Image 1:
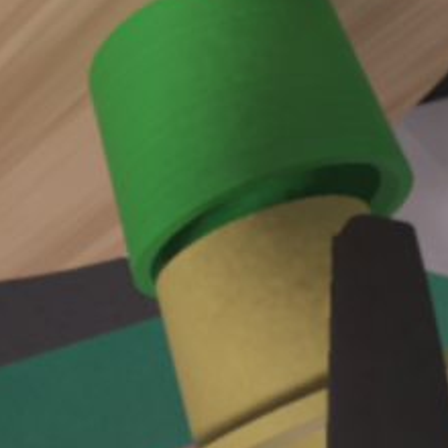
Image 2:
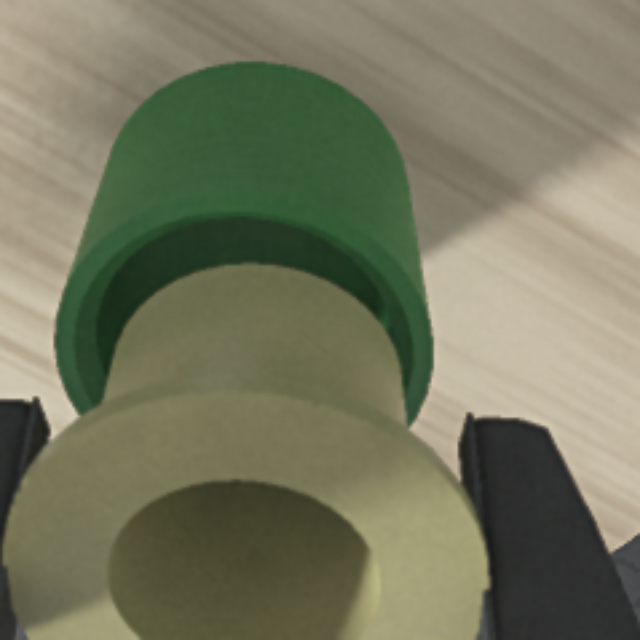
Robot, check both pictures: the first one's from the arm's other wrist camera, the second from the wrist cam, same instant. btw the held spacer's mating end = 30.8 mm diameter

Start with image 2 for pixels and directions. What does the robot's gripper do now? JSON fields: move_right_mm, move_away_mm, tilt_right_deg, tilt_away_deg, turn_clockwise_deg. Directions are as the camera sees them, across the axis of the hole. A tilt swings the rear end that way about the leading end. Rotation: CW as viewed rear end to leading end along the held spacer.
{"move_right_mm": -1.7, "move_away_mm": -2.1, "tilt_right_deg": 0, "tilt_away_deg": 0, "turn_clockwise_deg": 0}
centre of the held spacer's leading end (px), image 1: x=266, y=253
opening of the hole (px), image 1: x=279, y=233
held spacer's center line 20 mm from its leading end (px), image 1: x=317, y=404
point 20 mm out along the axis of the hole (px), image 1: x=331, y=380
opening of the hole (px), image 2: x=242, y=356
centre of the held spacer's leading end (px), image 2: x=255, y=385
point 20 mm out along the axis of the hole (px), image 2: x=229, y=507
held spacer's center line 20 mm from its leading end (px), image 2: x=245, y=542
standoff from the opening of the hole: 2 mm
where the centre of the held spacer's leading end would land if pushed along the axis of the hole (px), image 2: x=256, y=373
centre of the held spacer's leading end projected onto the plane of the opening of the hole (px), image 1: x=262, y=241
